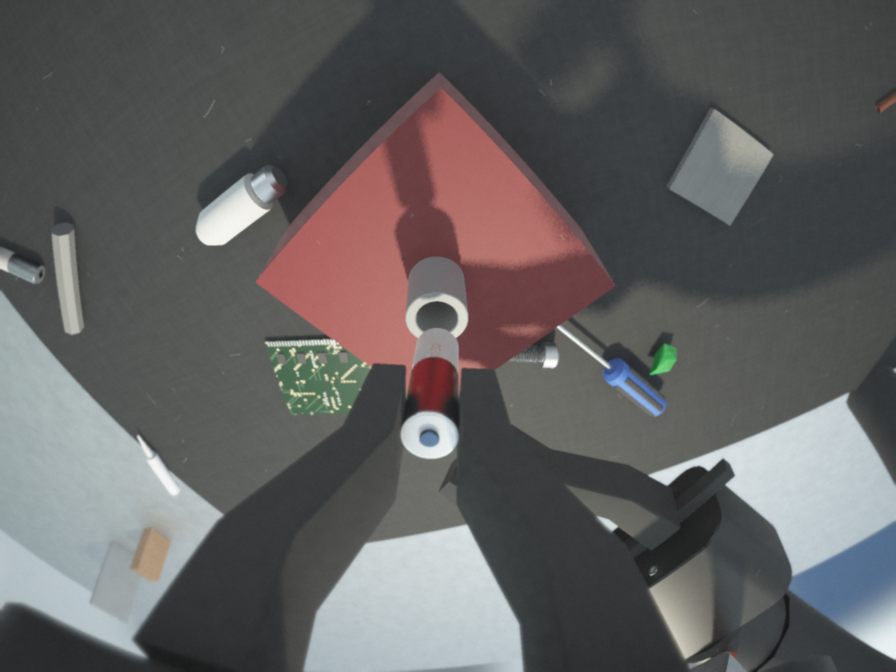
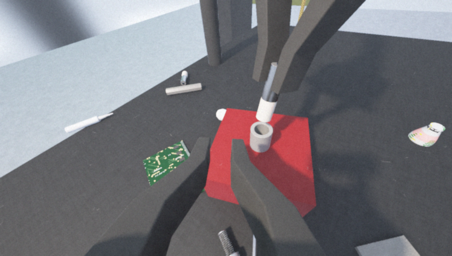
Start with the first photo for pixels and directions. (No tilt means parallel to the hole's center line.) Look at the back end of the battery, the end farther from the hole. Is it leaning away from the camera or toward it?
Toward it
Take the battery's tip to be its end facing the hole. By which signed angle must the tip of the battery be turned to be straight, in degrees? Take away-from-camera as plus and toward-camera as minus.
-14°
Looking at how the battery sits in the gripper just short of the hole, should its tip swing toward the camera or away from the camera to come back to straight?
Its tip should swing 14° toward the camera.
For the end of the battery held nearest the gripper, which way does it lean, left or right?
left
